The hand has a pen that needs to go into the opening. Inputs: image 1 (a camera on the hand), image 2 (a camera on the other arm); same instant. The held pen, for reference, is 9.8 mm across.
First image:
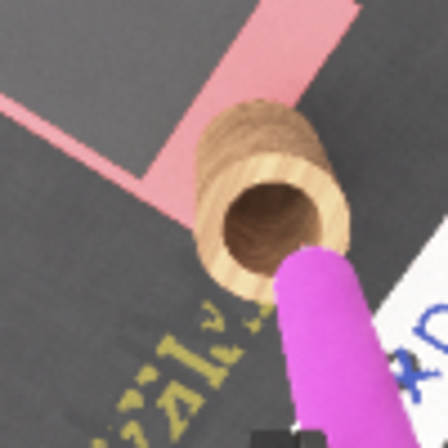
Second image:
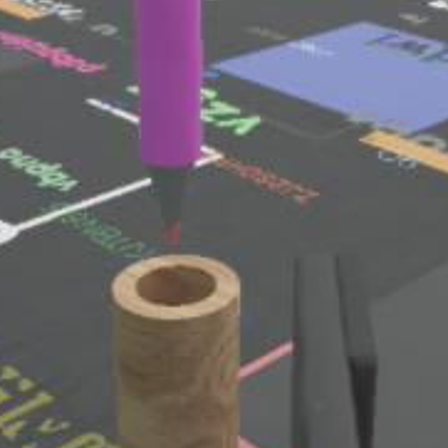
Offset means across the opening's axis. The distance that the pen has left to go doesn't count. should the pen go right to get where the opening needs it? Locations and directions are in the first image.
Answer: no
